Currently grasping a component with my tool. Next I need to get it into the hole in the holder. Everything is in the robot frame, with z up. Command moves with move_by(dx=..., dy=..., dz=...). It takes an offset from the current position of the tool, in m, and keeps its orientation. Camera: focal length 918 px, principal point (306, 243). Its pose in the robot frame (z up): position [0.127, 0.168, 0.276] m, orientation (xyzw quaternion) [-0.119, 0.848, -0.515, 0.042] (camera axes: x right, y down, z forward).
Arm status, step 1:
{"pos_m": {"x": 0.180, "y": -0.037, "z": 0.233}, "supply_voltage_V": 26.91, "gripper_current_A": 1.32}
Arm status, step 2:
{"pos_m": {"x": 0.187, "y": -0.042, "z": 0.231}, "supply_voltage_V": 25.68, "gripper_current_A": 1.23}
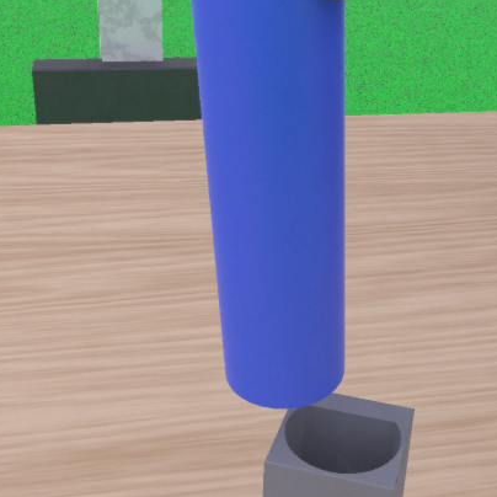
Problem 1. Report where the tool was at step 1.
{"x": 0.180, "y": -0.037, "z": 0.233}
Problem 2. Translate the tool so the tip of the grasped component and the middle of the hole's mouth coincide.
move_by(dx=-0.019, dy=-0.002, dz=-0.021)
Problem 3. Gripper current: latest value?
1.23 A
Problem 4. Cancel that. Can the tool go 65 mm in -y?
move_by(dx=0.000, dy=-0.065, dz=0.000)
